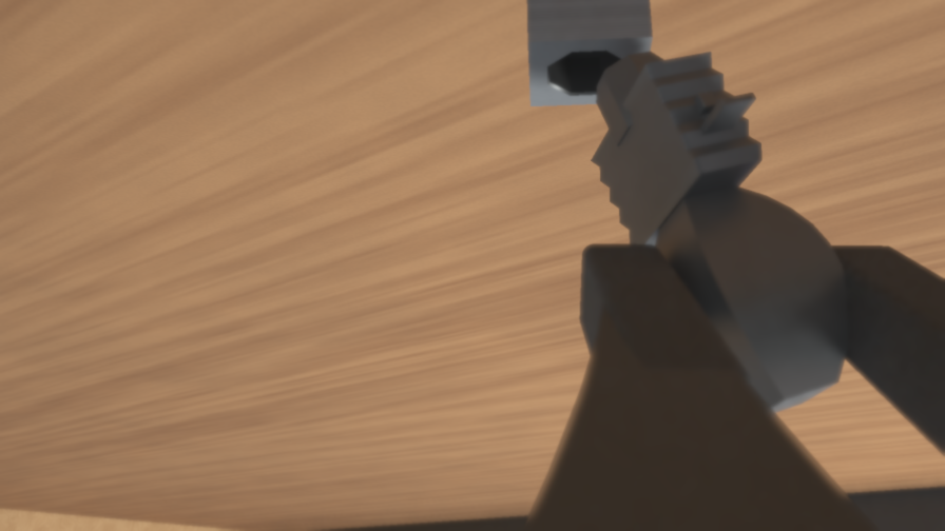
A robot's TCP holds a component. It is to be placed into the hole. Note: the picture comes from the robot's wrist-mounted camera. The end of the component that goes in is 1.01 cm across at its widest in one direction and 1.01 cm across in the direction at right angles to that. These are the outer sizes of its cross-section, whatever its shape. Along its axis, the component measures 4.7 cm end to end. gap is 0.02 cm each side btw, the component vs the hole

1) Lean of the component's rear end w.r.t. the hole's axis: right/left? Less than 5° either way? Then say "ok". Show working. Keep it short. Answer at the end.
Tip at (628, 72)
30 mm back along its center line: (728, 271)
If it were straight, that would be at (642, 287)
The difference has a component of 88.0 px right
At about 8.55 px/mm, that's 88.0 / 8.55 = 10.3 mm
Its rear end leans asin(10.3 / 30) = 20° that way, so its tip points left
Final answer: right
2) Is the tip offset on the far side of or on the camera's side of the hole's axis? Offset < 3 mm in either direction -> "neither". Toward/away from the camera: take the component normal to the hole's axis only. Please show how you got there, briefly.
Tip at (628, 72), hole at (587, 74)
Gap along the axis ≈ 3.0 mm
Pushed straight in, it lands at (626, 53)
Its miss has a component of 17.4 px towards the camera
Scale that way ≈ 4.14 px/mm
Offset = 17.4 / 4.14 = 4.2 mm
Final answer: camera's side
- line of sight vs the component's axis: 62°
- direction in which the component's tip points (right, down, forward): [-0.34, -0.87, 0.36]
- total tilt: 20°
